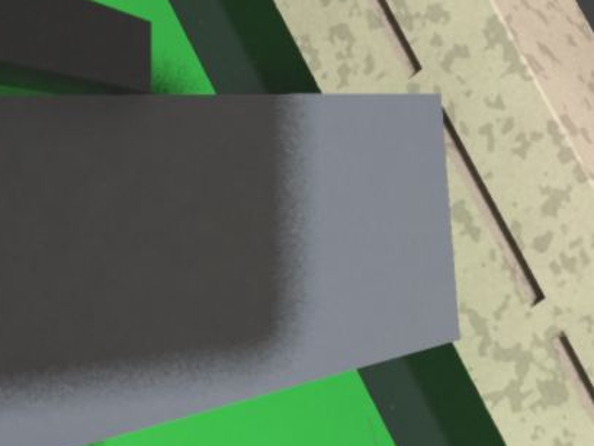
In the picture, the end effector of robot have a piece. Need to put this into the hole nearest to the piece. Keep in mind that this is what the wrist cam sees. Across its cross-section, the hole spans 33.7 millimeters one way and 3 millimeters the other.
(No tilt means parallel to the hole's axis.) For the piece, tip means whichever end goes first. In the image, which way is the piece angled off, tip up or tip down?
Tip up
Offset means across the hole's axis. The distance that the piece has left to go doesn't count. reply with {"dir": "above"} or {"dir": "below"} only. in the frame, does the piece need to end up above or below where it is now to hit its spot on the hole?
{"dir": "above"}
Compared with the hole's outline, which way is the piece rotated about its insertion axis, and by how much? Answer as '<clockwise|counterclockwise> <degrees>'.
clockwise 30
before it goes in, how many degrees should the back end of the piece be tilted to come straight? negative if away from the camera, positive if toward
+4°
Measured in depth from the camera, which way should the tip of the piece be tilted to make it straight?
Away from the camera
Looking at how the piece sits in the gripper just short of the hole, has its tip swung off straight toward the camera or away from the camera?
Its tip has swung 4° toward the camera.
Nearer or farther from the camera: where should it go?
farther
